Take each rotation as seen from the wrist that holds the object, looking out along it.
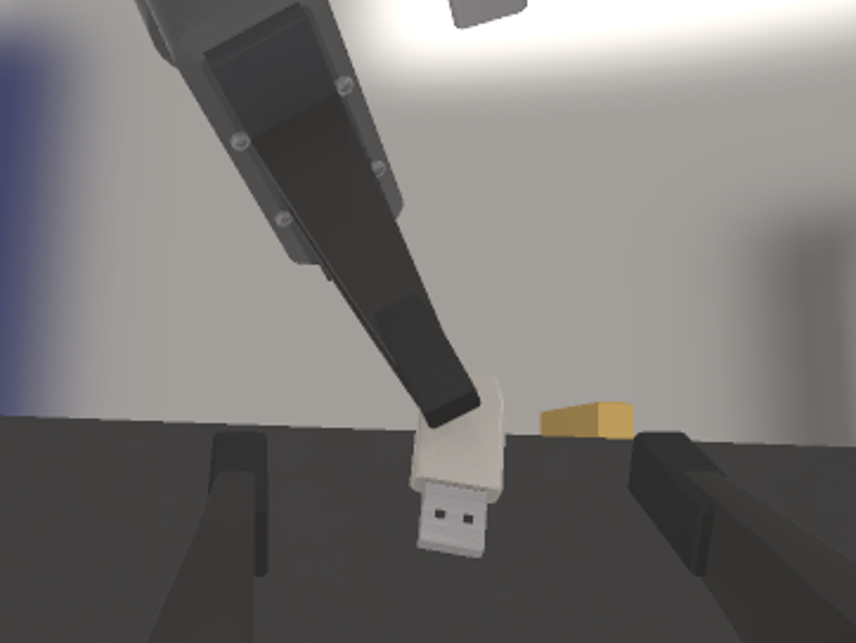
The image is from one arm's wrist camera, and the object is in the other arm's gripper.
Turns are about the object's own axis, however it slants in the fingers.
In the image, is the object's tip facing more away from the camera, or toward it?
toward
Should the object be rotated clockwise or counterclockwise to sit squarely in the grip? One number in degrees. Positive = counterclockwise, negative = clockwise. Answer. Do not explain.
-17
